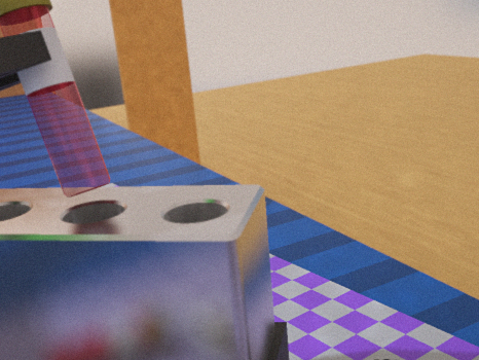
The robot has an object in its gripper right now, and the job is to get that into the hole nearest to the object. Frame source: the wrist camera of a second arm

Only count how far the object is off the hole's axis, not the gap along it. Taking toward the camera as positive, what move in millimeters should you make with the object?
2.0 mm
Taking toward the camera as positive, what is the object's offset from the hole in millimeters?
-2.0 mm
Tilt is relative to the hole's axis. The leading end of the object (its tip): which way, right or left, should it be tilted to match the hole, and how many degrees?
Left, 10°
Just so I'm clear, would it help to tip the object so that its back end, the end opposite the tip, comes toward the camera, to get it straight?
Yes
